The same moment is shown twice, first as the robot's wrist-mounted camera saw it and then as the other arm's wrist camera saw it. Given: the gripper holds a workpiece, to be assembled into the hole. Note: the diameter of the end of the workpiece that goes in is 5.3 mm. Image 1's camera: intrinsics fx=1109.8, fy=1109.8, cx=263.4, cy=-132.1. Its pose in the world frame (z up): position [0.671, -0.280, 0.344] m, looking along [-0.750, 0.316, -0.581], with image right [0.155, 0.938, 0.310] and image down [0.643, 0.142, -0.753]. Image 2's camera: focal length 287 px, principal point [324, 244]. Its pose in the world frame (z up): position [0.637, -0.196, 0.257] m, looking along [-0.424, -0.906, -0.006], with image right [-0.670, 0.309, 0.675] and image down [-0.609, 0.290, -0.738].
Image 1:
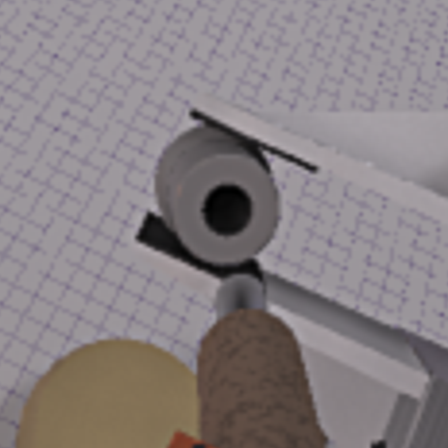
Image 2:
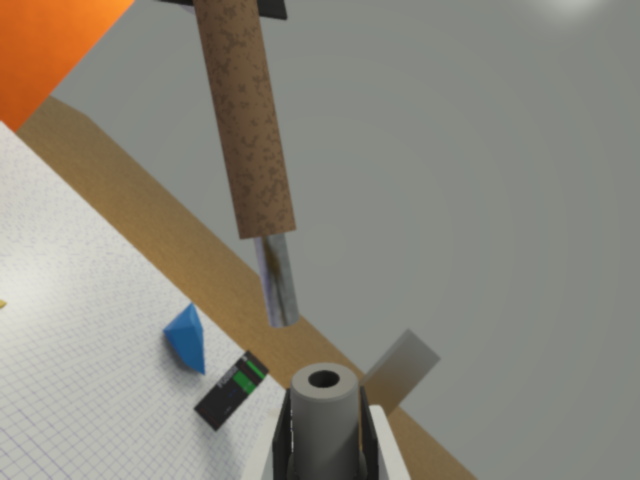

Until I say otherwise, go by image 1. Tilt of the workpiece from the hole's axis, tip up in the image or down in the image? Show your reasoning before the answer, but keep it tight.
Tip at [240, 298]
30 mm back along its center line: [260, 442]
If it were straight, that would be at [281, 393]
The difference has a component of 49.8 px down in the image
At about 13.64 px/mm, that's 49.8 / 13.64 = 3.7 mm
Its back end leans asin(3.7 / 30) = 7° that way, so its tip points up in the image
Final answer: Up
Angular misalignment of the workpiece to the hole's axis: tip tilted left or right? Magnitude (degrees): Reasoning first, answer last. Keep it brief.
Tip at [240, 298]
30 mm back along its center line: [260, 442]
If it were straight, that would be at [281, 393]
The difference has a component of 20.0 px left
At about 12.79 px/mm, that's 20.0 / 12.79 = 1.6 mm
Its back end leans asin(1.6 / 30) = 3° that way, so its tip points right
Final answer: 3° right
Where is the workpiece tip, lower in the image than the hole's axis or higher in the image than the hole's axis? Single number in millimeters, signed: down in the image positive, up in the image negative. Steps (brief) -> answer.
Tip at [240, 298], hole at [227, 209]
Gap along the axis ≈ 12.3 mm
Pushed straight in, it lands at [229, 272]
Its miss has a component of 62.7 px down in the image
Scale that way ≈ 8.96 px/mm
Offset = 62.7 / 8.96 = 7.0 mm
Final answer: 7.0
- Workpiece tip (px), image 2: [284, 321]
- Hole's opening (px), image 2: [323, 378]
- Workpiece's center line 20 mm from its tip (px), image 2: [263, 206]
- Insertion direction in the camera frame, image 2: [0.03, 0.99, 0.10]
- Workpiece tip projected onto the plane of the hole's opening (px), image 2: [288, 389]
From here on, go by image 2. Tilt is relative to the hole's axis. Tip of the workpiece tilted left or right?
Right
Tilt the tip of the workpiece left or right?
Left
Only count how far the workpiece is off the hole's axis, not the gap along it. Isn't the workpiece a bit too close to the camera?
Yes
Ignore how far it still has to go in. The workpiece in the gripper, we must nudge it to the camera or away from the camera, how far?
Away from the camera, 2.4 mm.
